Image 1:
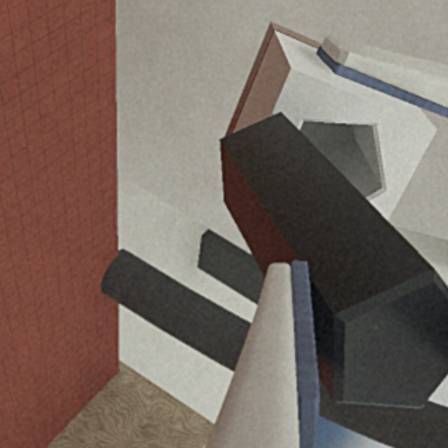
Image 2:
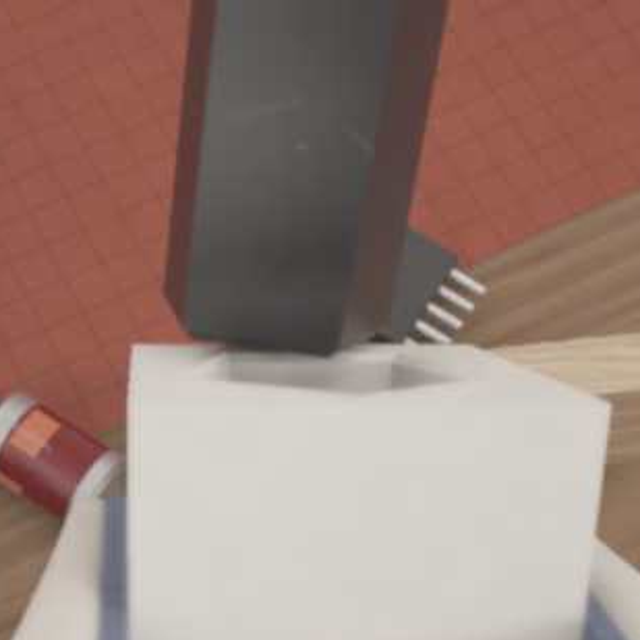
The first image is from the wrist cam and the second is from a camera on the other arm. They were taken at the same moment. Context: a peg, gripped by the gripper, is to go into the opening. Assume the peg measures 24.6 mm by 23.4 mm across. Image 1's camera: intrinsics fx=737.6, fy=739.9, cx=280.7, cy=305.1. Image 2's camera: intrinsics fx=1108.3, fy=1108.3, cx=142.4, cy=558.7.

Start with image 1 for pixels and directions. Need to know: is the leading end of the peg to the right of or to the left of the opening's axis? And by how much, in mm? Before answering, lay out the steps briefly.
Tip at (264, 164), opening at (332, 170)
Gap along the axis ≈ 2.1 mm
Pushed straight in, it lands at (263, 160)
Its miss has a component of 62.3 px left
Scale that way ≈ 4.23 px/mm
Offset = 62.3 / 4.23 = 14.7 mm
Answer: Left, 14.7 mm
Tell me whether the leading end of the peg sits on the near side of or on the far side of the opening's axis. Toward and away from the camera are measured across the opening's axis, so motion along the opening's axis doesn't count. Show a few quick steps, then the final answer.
Image 1: tip at (264, 164), opening at (332, 170)
Image 2: tip at (268, 327), opening at (329, 369)
Let g be the gap along the axis, d the offset away from image 1's camera, and s the offset to the right in image 1
s ≈ -14.7 mm
In image 1 it looks -7.7 mm out along the axis: 0.41 g + 0.91 d + 0.09 s = -7.7
In image 2 it looks 4.1 mm out along the axis: 0.99 g - 0.1 d - 0.08 s = 4.1
Solving: g = 2.1 mm, d = -8.0 mm
Answer: Near side
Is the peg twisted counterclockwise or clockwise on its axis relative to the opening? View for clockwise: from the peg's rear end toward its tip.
Counterclockwise
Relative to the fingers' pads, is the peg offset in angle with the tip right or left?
Left
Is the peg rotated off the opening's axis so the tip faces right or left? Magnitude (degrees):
Left, 10°
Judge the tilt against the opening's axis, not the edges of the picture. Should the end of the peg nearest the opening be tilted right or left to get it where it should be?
right
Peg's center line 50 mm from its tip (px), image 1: (336, 259)
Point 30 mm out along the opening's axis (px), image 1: (356, 225)
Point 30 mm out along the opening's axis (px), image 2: (347, 7)
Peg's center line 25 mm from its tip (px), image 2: (305, 69)
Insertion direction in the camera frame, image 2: [0.00, 0.95, 0.30]
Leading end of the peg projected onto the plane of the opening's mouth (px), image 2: (268, 348)
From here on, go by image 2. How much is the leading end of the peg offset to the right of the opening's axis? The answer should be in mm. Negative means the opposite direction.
-6.0
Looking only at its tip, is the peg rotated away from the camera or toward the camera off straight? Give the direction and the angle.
Away from the camera, 8°
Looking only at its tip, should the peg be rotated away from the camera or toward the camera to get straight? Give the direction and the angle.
Toward the camera, 8°
